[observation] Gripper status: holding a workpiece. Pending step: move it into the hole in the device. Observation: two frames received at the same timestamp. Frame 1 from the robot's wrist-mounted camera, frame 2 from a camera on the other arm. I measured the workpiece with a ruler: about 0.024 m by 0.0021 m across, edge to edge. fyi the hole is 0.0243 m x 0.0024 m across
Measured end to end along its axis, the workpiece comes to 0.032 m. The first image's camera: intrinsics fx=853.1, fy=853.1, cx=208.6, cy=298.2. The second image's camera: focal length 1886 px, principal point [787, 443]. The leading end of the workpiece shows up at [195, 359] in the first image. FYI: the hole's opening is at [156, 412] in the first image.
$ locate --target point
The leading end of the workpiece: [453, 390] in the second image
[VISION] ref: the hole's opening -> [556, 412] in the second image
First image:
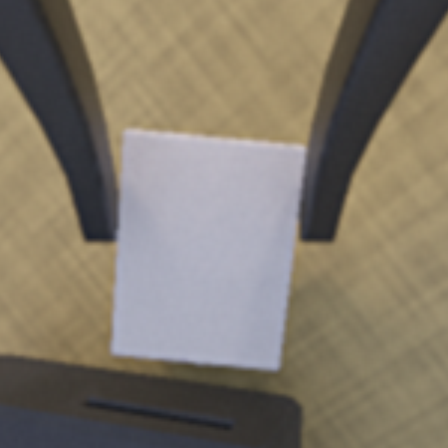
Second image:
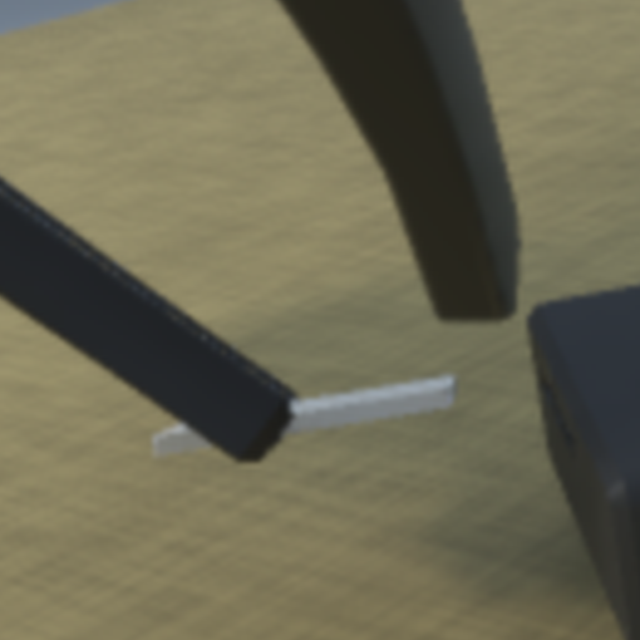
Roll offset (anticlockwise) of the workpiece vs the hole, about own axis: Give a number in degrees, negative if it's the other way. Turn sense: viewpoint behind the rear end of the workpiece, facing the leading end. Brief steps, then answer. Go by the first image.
Across its leading end, its midline runs from [113, 351] to [277, 367]
Matched to the hole, that would run from [120, 342] to [274, 377]
So it's rolled about 18° anticlockwise
=> 18
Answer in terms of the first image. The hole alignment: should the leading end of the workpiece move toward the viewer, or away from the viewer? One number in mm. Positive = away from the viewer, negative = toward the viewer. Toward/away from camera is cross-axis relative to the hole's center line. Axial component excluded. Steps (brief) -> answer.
The first image: leading end at [195, 359], hole at [156, 412]
The second image: leading end at [453, 390], hole at [556, 412]
Let g be the gap along the axis, d the offset away from the first image's camera, and s the offset to the right in the first image
s ≈ 6.0 mm
In the first image it looks 7.5 mm out along the axis: 0.9 g + 0.43 d - 0.01 s = 7.5
In the second image it looks -4.9 mm across the axis (down is positive): 1.0 d = -4.9
Solving: g = 10.7 mm, d = -4.9 mm
=> 4.9
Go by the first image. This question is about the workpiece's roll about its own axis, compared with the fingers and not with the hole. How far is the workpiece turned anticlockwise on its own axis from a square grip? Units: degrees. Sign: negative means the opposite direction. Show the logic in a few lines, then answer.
Across its leading end, its midline runs from [113, 351] to [277, 367]
Square in the fingers, that would run from [112, 353] to [277, 366]
So it's rolled about 2° clockwise
=> -2
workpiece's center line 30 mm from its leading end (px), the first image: [213, 153]
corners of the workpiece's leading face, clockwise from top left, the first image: [114, 349], [277, 364], [278, 370], [111, 354]
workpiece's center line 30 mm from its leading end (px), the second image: [191, 433]
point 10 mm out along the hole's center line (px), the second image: [470, 429]
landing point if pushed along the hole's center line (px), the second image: [543, 372]
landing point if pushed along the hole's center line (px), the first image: [195, 426]
